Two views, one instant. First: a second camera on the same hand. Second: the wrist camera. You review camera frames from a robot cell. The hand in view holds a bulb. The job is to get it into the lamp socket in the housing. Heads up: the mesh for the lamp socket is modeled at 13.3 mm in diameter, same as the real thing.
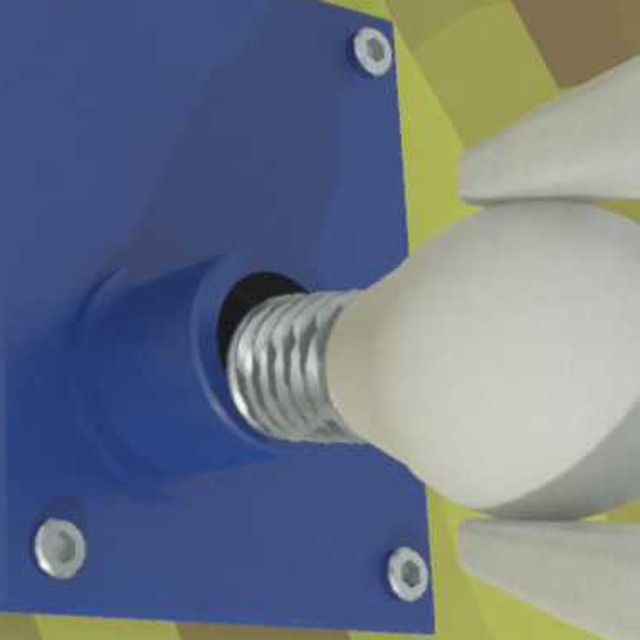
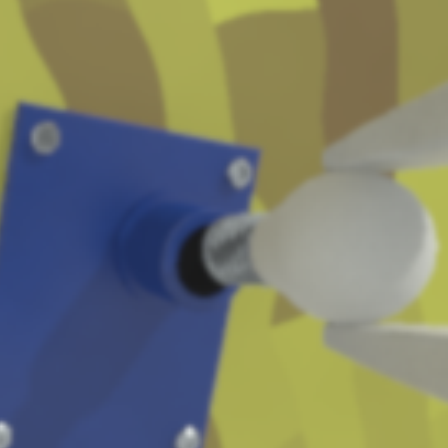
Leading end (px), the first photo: [281, 368]
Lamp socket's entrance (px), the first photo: [277, 347]
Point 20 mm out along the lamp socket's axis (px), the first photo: [470, 292]
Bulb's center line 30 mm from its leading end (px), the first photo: [591, 360]
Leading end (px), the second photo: [230, 250]
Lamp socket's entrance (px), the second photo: [208, 261]
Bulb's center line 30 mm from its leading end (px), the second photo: [374, 246]
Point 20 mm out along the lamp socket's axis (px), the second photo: [283, 284]
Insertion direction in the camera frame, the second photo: [-0.35, -0.17, 0.92]
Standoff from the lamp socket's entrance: 3 mm
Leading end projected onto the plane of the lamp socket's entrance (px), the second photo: [221, 248]
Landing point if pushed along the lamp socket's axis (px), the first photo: [259, 374]
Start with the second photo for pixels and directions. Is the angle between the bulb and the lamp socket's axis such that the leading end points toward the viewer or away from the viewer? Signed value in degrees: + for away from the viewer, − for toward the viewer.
-1
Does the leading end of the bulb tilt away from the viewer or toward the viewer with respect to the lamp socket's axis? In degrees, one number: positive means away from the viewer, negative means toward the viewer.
-1
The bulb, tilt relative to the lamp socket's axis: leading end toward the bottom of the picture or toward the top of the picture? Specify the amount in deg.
Down, 11 degrees
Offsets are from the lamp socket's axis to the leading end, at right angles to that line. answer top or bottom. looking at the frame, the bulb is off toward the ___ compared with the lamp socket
top
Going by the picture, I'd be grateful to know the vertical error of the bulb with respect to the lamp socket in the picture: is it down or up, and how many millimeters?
Up, 3 mm
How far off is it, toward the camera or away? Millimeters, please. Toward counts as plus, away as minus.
-2 mm
